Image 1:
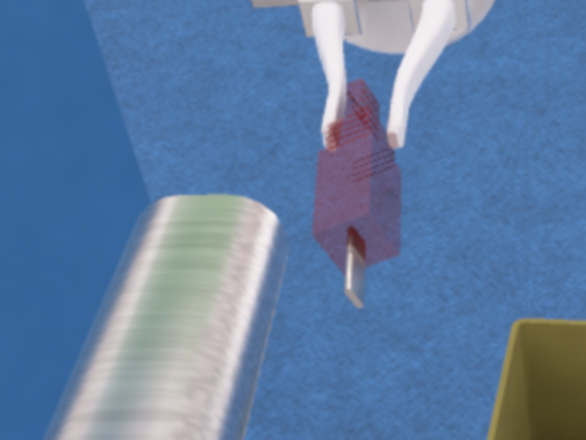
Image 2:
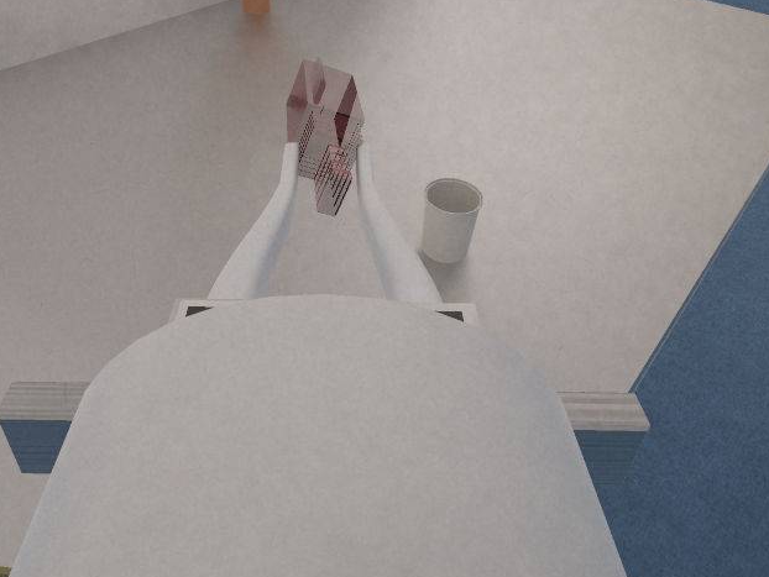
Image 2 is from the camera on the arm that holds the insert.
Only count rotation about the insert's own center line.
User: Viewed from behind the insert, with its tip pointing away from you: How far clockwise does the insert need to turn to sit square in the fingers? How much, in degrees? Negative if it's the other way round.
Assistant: -20
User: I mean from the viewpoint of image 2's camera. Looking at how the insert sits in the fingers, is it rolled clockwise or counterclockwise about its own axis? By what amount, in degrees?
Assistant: 20 deg clockwise
